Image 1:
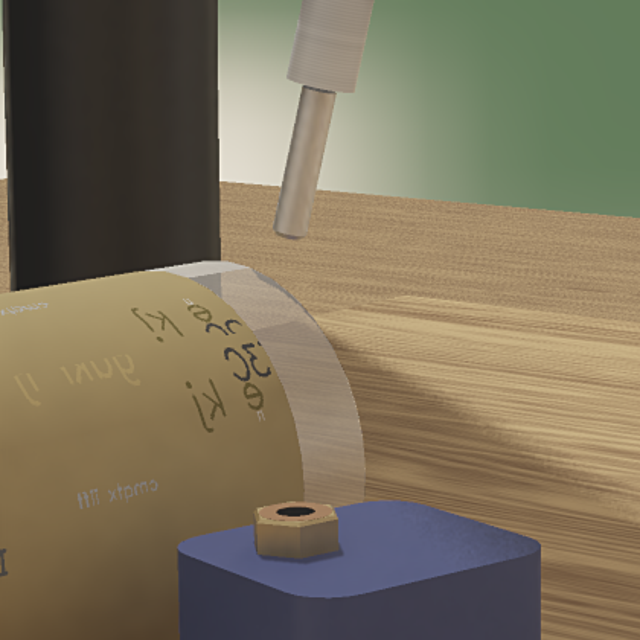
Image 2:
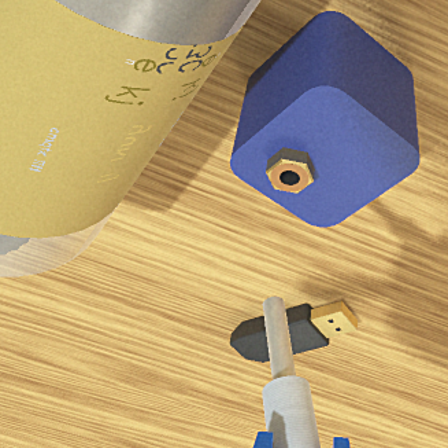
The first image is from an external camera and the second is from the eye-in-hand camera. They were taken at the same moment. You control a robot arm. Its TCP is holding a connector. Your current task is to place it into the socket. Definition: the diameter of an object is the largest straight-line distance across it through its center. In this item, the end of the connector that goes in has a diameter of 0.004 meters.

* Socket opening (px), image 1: (295, 511)
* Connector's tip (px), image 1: (288, 236)
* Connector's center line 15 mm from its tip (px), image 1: (315, 110)
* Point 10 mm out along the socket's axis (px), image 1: (294, 428)
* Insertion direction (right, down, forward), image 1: [0.00, 0.99, 0.14]
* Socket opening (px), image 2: (289, 177)
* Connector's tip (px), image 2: (273, 300)
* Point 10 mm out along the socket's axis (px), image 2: (285, 211)
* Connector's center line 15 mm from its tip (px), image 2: (283, 373)
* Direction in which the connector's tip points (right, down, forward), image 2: [-0.17, -0.64, 0.75]
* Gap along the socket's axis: 32.5 mm
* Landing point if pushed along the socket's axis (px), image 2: (288, 177)
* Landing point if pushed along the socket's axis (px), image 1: (293, 511)
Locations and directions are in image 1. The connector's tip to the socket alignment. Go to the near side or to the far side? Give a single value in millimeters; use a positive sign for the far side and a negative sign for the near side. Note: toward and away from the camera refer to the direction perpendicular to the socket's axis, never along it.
-0.1
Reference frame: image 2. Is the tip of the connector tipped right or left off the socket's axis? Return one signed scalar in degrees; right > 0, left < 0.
-13
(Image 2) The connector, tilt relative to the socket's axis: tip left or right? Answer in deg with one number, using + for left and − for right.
13
